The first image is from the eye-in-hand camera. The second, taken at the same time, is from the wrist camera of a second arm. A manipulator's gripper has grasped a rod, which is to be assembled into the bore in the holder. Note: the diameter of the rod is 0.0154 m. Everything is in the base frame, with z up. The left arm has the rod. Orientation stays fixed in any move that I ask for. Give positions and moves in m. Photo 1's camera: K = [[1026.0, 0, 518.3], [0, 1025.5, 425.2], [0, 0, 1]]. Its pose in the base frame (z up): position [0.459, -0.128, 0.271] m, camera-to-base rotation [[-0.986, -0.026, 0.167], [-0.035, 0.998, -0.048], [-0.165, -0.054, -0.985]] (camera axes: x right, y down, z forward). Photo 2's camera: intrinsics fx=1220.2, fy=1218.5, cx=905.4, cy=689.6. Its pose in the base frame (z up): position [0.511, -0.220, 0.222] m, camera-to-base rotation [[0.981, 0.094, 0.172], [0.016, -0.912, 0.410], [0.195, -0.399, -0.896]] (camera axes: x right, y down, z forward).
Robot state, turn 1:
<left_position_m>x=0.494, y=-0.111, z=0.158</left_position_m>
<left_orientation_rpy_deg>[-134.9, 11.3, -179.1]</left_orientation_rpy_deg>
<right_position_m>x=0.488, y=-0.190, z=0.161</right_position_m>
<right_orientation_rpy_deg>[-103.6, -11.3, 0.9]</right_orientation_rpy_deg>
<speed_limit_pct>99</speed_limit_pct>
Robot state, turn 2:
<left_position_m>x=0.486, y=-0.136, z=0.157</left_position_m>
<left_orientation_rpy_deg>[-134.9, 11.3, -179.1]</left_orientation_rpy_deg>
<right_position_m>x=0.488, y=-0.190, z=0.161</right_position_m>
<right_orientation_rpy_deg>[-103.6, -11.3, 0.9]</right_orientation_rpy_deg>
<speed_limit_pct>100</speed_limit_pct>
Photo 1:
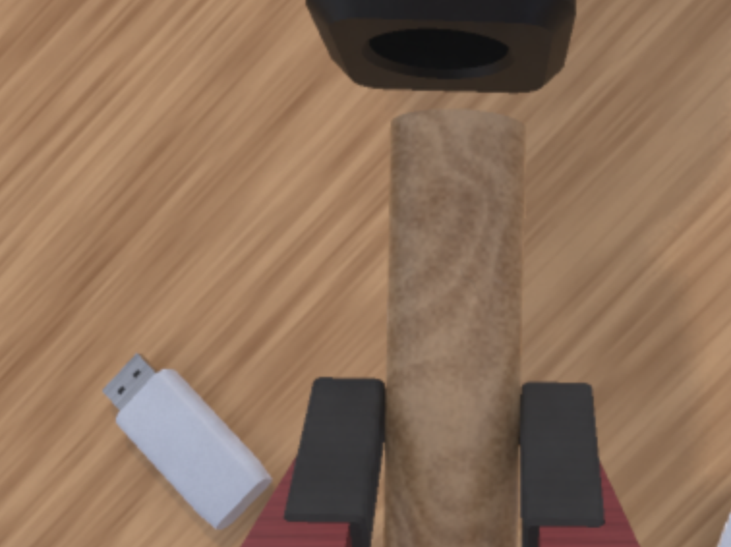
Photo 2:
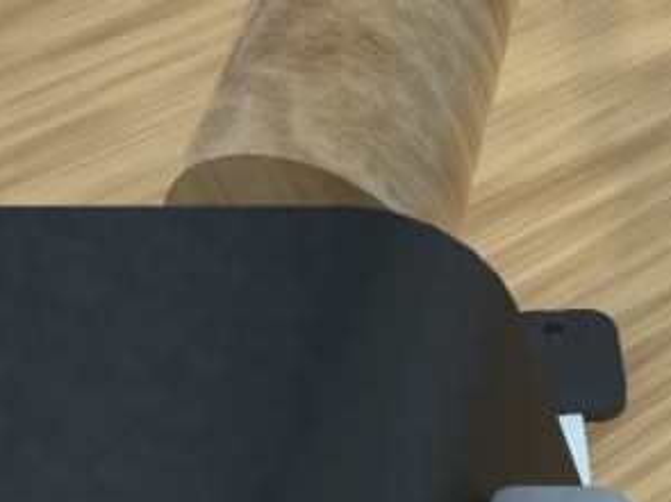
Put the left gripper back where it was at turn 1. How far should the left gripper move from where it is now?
x=0.008, y=0.025, z=0.001

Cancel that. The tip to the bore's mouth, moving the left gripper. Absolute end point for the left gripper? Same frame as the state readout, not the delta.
x=0.488, y=-0.144, z=0.158

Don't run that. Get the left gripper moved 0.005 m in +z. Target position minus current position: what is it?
x=0.000, y=0.000, z=0.005
